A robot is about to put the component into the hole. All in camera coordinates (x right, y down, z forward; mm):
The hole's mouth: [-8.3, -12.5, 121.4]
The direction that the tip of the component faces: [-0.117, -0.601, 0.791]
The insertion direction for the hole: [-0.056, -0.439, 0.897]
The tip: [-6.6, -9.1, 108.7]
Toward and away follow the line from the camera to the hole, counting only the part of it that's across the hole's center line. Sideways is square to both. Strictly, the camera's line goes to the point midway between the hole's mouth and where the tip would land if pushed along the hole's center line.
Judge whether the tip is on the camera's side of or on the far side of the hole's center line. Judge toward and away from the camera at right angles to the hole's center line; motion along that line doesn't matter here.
camera's side
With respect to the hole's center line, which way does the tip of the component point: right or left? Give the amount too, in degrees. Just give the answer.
4° left
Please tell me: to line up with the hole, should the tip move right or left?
left
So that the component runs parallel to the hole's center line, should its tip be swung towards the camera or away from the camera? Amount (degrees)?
11° away
